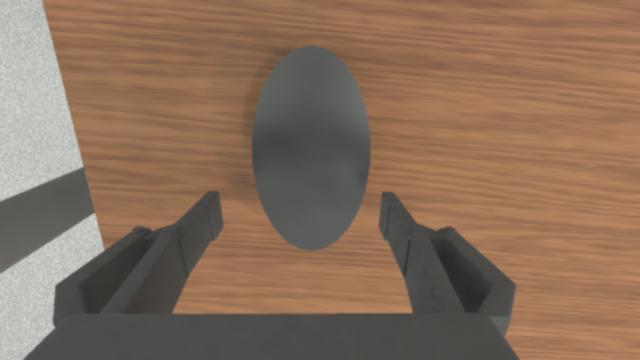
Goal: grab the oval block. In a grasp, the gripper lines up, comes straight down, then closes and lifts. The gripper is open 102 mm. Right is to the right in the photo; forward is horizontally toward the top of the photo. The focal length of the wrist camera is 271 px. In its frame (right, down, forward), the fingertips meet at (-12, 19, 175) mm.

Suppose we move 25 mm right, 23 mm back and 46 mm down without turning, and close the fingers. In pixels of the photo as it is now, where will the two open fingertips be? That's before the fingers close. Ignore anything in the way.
(273, 206) and (396, 207)

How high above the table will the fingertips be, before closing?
31 mm

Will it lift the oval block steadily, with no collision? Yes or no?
No

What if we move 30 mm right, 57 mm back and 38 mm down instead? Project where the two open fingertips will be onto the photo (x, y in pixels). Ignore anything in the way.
(280, 246) and (399, 246)

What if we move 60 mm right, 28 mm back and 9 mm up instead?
(315, 253) and (469, 253)

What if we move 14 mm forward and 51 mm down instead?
(240, 163) and (367, 163)

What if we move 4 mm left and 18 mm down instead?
(225, 197) and (369, 197)
